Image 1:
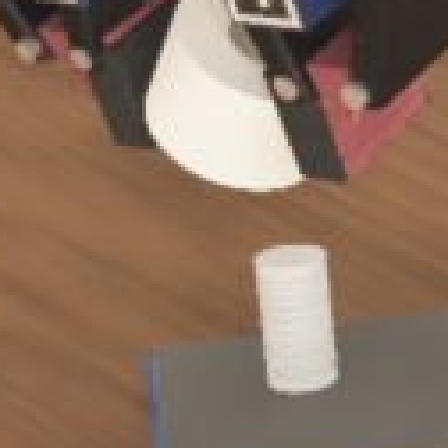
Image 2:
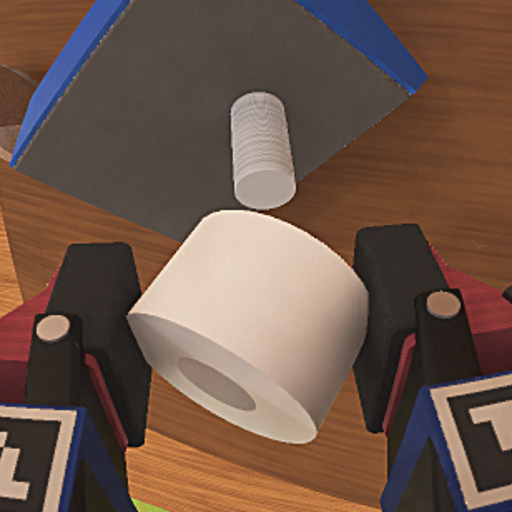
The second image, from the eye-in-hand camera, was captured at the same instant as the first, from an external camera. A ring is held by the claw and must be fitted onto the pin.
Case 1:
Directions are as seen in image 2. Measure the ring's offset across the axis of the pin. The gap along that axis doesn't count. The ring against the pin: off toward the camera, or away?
toward the camera

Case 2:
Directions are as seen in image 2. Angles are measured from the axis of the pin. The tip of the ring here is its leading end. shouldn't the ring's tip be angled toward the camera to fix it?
yes

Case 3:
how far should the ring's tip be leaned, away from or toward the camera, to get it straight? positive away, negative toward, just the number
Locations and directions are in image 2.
-5°

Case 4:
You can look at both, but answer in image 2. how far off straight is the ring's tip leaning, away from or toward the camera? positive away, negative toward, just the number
+5°

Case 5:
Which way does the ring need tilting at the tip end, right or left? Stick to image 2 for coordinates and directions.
Left

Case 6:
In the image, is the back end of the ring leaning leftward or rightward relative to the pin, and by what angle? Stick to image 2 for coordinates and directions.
Leftward, 32°

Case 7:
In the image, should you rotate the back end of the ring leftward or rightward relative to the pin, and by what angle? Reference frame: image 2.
Rightward, 32°

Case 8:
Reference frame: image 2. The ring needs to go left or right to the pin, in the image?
Left

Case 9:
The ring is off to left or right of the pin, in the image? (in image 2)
Right

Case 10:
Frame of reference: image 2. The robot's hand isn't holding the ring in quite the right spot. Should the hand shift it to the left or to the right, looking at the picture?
It should shift it to the left.
